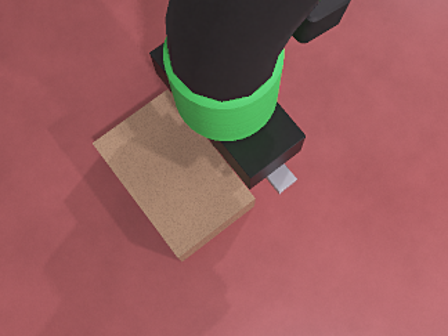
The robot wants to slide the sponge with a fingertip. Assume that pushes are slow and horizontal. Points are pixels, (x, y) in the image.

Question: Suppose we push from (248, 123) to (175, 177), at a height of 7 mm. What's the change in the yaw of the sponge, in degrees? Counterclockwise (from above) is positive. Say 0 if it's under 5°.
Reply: 0

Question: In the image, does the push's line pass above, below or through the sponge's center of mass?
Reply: Through it

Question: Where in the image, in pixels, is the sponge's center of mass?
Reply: (174, 175)

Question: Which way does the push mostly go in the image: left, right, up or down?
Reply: left
